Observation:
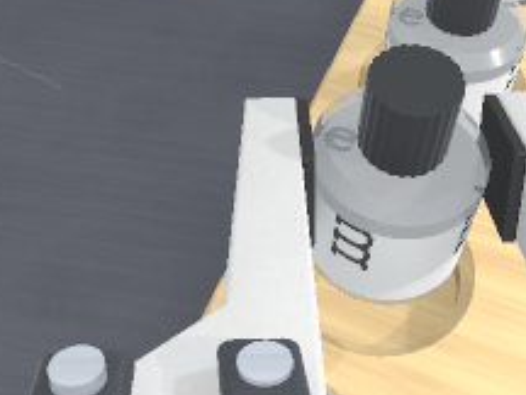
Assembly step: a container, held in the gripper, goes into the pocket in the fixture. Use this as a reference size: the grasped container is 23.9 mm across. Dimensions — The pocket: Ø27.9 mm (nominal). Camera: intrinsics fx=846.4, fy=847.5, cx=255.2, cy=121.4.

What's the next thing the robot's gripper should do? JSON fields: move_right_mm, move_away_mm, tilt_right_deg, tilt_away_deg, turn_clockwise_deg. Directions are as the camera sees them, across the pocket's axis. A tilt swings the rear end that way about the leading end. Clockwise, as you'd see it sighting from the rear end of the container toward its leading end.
{"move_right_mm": -0.1, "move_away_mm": 0.1, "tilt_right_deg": -1, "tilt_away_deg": 0, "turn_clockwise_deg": 0}
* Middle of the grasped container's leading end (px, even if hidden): (379, 241)
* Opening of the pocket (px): (374, 262)
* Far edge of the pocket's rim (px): (387, 192)
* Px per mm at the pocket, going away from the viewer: 5.4
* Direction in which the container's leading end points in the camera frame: [-0.01, 0.63, 0.78]
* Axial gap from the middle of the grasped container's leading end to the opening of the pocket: 6.8 mm
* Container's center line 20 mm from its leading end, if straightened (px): (392, 164)
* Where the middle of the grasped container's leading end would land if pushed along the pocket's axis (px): (375, 263)
